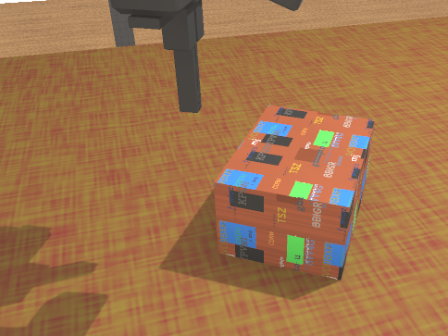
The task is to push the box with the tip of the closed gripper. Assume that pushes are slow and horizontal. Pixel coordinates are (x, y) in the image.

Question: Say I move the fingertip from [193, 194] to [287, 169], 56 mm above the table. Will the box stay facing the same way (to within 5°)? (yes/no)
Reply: no
